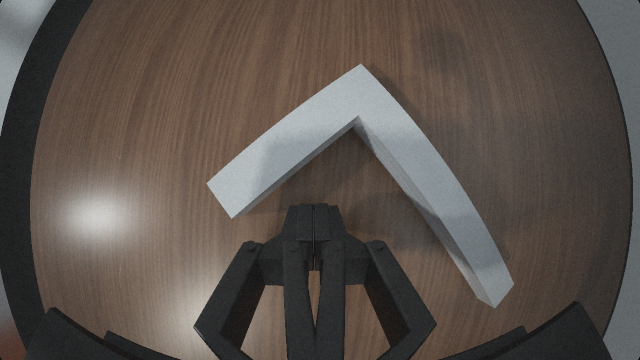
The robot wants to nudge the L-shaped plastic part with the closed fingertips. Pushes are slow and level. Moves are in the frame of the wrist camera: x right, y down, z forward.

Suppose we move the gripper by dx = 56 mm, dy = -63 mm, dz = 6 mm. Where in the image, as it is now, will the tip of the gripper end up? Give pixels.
(417, 99)

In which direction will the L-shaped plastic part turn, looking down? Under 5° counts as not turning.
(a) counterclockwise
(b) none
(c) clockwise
c

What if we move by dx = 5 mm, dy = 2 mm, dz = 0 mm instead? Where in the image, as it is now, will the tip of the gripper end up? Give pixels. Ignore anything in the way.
(325, 223)

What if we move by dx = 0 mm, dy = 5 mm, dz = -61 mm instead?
(306, 287)

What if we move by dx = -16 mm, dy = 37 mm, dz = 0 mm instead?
(282, 289)

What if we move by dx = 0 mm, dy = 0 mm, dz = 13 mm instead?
(314, 215)
